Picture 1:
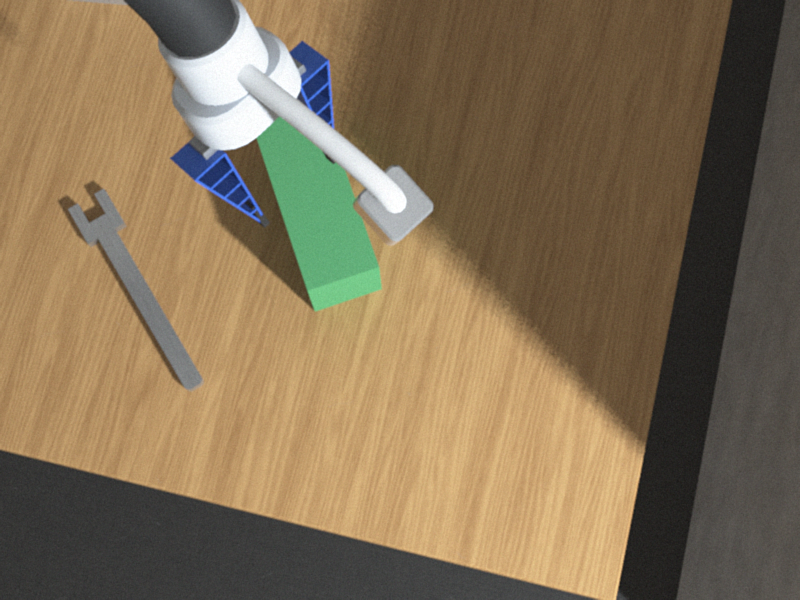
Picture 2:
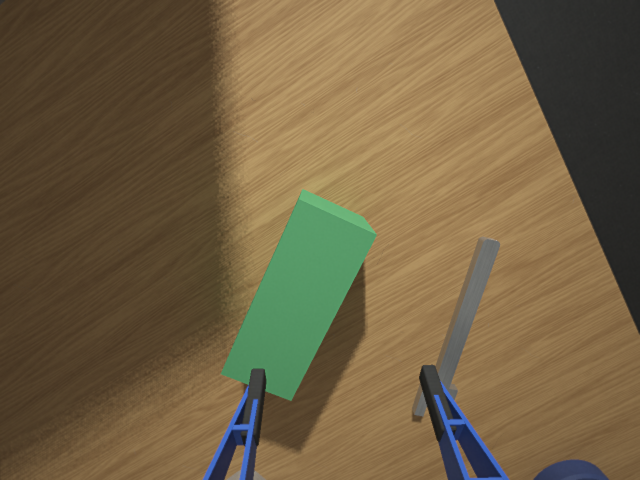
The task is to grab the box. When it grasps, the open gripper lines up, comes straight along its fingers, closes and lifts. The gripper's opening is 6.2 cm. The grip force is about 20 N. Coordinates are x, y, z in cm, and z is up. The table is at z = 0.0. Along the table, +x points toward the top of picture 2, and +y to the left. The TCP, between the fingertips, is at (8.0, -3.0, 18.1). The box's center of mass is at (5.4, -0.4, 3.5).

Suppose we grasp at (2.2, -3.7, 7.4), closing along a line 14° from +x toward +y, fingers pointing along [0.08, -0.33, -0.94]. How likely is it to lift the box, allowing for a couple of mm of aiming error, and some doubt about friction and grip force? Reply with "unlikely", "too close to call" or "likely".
unlikely
